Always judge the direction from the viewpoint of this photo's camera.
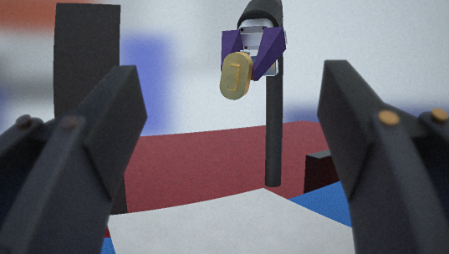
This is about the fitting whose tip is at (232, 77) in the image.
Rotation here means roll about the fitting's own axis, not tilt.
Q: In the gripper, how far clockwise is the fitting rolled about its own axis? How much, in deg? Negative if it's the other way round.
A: 14

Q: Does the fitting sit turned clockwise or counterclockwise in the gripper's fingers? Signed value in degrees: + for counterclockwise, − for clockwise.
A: -14
